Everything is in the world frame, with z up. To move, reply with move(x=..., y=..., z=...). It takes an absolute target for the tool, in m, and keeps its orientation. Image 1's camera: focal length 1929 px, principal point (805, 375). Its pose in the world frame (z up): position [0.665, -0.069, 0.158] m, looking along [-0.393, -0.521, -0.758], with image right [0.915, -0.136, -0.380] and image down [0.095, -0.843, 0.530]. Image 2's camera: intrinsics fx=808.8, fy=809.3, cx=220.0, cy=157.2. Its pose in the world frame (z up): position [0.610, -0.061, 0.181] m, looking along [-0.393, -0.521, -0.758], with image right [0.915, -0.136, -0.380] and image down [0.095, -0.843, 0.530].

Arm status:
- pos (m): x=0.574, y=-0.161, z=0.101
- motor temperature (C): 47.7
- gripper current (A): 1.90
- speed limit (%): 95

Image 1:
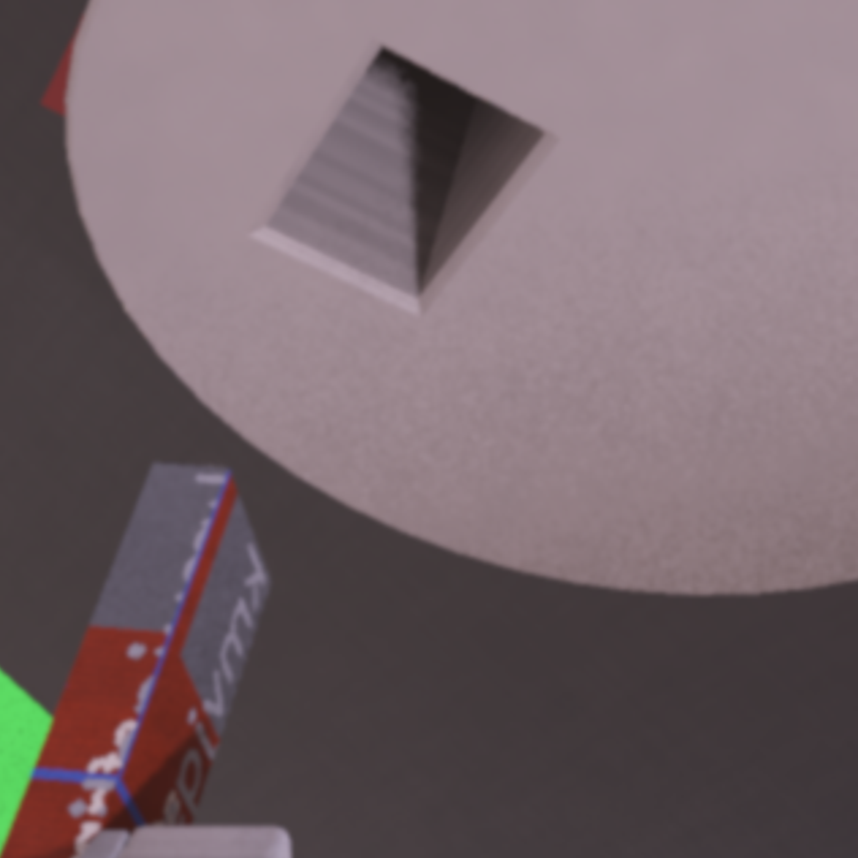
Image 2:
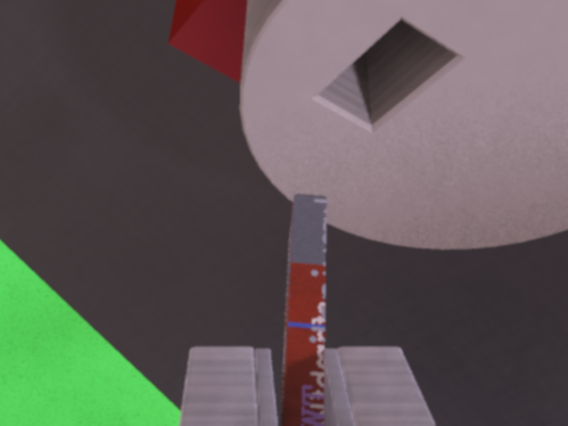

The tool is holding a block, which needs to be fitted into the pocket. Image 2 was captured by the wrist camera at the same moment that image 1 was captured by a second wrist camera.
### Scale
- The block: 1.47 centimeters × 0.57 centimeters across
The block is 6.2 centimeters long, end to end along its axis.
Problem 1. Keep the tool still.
move(x=0.574, y=-0.161, z=0.101)
